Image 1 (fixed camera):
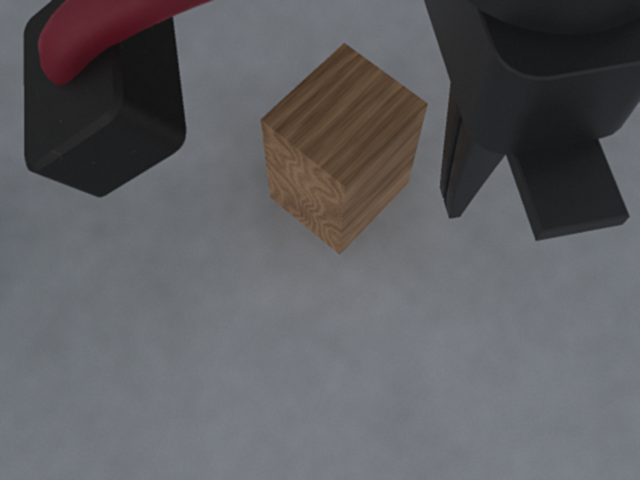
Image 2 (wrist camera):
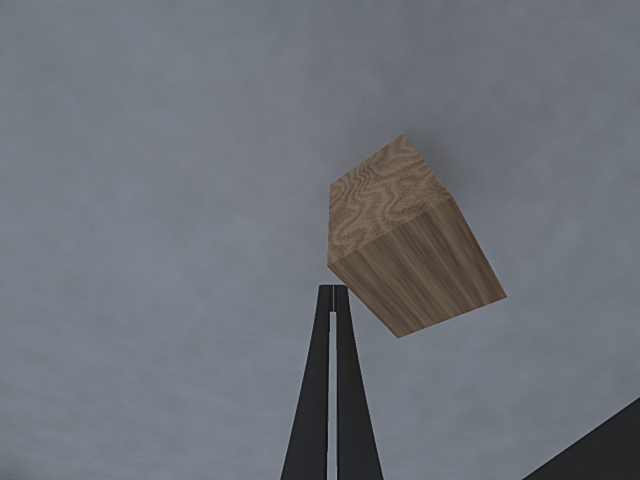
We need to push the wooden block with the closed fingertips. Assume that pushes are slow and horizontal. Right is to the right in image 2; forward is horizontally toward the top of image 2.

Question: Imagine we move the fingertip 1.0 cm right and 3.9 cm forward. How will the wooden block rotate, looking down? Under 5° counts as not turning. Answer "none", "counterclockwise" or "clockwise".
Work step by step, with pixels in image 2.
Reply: The push goes from [333, 287] to [358, 227].
In image 2, it goes mostly up.
The center of mass is at [400, 229]. Projected to the push's height, it's at [398, 225].
The push's line passes left of the center of mass.
Pushing up, left of the center of mass, turns it clockwise.
Answer: clockwise

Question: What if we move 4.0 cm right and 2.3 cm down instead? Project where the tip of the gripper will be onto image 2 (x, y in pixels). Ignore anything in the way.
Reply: [400, 262]

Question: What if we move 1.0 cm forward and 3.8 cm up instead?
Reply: [333, 337]
